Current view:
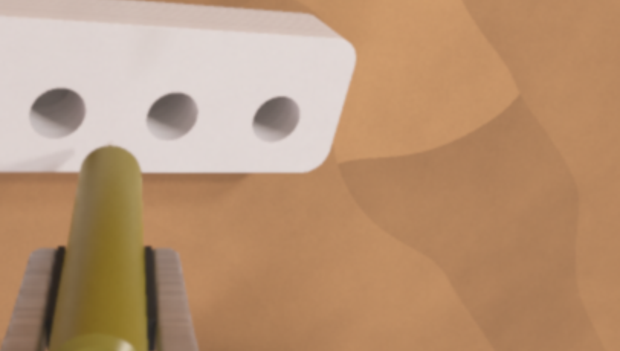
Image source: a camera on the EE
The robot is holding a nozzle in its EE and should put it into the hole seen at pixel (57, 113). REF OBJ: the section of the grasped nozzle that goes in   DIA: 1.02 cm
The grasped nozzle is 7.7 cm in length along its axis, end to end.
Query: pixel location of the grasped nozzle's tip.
(112, 145)
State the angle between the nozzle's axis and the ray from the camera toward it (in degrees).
20.4
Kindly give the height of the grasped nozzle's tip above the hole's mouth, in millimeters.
8.9
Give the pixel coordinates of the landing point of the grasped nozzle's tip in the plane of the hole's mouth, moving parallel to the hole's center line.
(102, 124)
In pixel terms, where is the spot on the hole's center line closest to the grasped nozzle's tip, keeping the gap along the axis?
(65, 134)
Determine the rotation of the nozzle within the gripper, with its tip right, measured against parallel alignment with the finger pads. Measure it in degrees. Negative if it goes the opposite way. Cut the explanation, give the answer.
0.0
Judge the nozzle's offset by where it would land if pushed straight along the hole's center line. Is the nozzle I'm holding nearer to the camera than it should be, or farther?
It's farther than it should be.
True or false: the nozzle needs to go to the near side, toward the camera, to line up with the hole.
True
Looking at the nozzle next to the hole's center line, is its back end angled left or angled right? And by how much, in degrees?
10.7 degrees left
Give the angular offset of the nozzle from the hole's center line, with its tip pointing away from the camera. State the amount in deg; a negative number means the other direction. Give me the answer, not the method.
16.5
